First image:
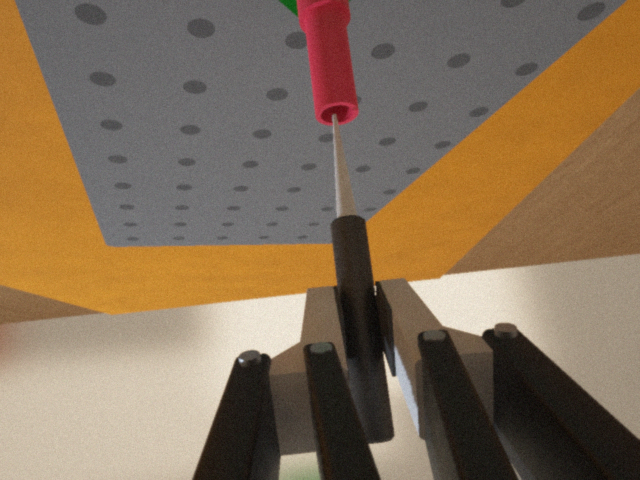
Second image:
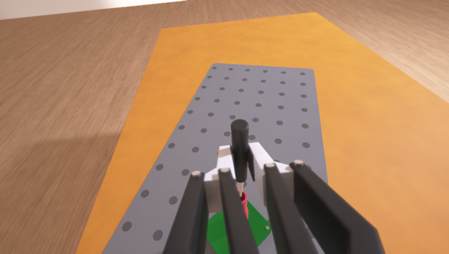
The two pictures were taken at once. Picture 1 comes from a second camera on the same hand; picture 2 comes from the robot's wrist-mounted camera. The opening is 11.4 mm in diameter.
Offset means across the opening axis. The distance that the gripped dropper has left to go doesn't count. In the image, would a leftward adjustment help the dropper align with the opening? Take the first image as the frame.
No

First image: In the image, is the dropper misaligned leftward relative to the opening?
Yes
